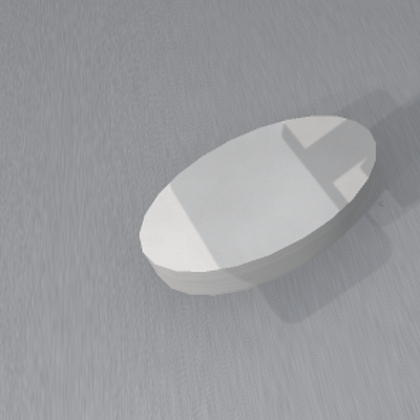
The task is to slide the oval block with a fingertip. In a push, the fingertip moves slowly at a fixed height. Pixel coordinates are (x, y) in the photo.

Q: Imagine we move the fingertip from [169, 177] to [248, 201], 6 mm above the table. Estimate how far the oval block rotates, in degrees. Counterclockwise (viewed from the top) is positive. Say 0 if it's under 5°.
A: 0
